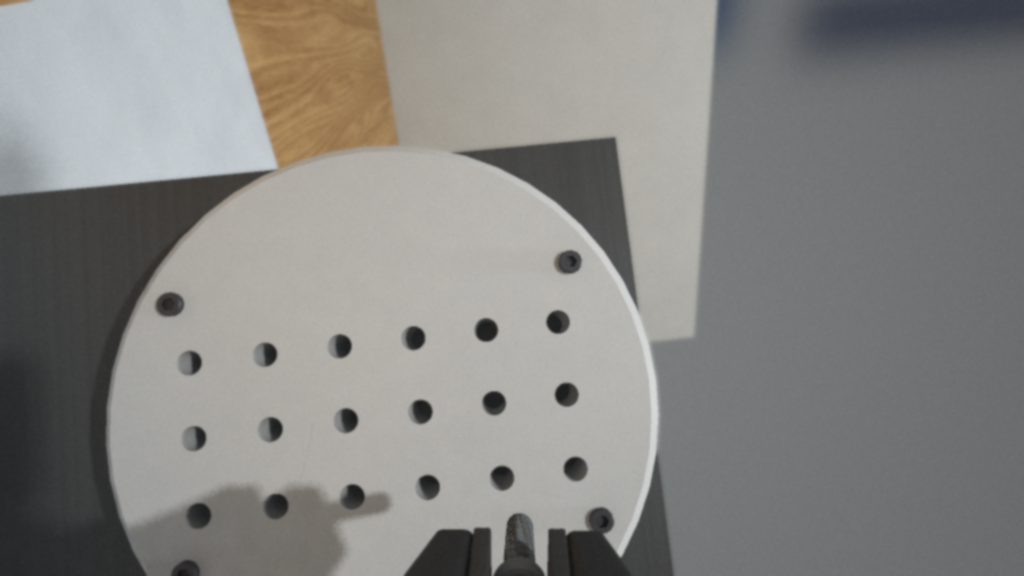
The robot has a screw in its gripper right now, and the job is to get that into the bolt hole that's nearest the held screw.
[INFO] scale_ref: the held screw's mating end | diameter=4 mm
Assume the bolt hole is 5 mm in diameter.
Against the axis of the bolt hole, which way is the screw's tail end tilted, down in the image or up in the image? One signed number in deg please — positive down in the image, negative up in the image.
1

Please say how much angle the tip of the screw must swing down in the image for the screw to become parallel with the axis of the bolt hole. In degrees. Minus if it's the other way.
1

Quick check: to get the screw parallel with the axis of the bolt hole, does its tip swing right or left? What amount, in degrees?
3° left

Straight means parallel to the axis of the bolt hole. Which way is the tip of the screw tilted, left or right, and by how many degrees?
Right, 3 degrees
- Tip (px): (519, 526)
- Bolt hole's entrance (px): (502, 478)
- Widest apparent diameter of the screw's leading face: 28 px
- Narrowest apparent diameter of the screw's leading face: 27 px
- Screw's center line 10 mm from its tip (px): (519, 551)
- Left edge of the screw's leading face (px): (506, 526)
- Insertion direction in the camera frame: [-0.04, 0.10, 0.99]
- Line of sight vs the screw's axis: 17°
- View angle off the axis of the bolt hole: 12°
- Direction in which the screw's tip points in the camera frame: [0.01, 0.08, 1.00]

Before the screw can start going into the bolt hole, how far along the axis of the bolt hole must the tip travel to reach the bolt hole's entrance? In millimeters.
Can't tell exactly from nearly end-on: probably 23 to 36 mm. A look from the side would settle it.
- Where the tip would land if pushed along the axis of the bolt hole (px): (512, 477)
